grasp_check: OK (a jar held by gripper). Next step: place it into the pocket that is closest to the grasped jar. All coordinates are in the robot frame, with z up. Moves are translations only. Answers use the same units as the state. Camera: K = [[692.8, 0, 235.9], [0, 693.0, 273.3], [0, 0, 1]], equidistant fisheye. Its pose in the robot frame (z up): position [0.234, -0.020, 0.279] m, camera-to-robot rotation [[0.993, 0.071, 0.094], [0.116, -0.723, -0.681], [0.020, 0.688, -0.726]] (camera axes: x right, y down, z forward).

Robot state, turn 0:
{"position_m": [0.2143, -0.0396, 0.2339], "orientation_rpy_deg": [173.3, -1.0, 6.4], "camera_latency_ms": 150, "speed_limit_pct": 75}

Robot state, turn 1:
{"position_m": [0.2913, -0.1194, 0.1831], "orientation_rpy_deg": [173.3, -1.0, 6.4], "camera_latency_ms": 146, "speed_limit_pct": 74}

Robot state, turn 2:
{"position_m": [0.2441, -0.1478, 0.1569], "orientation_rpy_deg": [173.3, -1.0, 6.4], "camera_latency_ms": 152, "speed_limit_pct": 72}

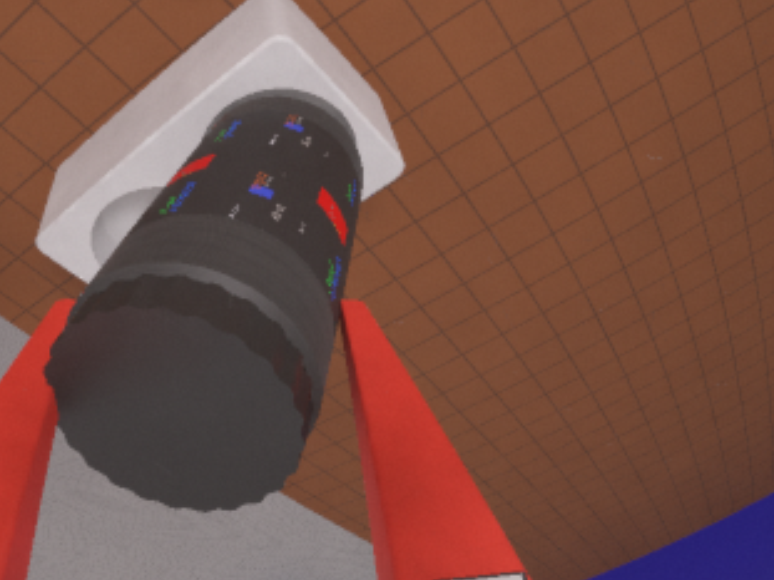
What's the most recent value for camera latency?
152 ms
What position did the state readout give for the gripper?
[0.2441, -0.1478, 0.1569]
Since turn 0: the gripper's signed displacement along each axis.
[0.0298, -0.1082, -0.0770]
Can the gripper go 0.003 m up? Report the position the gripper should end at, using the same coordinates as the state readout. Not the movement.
[0.2441, -0.1478, 0.1599]
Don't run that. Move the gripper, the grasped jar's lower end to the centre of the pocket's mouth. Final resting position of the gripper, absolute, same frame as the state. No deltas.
[0.2444, -0.1504, 0.1428]
